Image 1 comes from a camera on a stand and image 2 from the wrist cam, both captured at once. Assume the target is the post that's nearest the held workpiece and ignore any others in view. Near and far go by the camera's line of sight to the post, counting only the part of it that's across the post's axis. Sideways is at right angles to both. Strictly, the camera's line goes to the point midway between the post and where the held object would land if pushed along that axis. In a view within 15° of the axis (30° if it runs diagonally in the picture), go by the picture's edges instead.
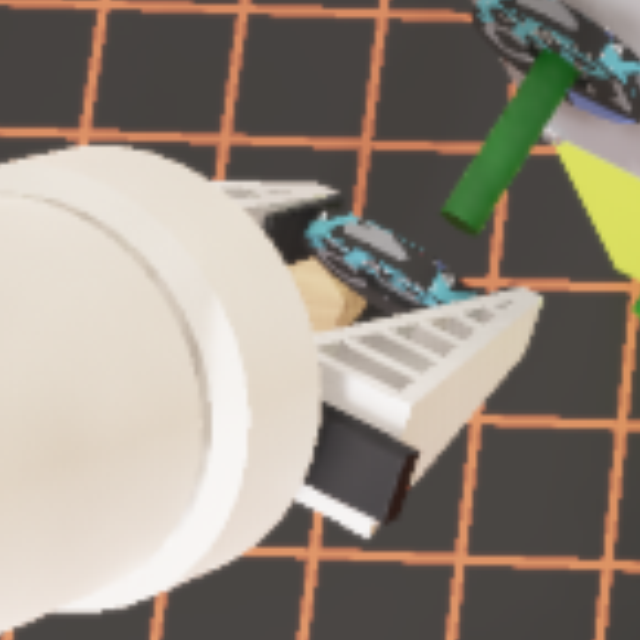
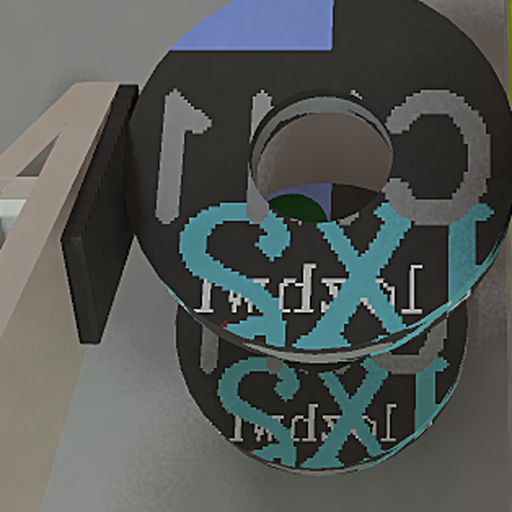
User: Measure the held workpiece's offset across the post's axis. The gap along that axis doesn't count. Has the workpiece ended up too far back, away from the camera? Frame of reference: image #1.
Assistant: Yes
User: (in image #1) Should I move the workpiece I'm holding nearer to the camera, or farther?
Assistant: I should move it nearer.
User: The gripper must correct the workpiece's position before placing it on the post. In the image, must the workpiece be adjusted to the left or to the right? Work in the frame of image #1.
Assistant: To the right
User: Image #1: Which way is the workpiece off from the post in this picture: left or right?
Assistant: left
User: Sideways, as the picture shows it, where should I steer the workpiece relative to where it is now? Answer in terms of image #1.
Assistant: Further right
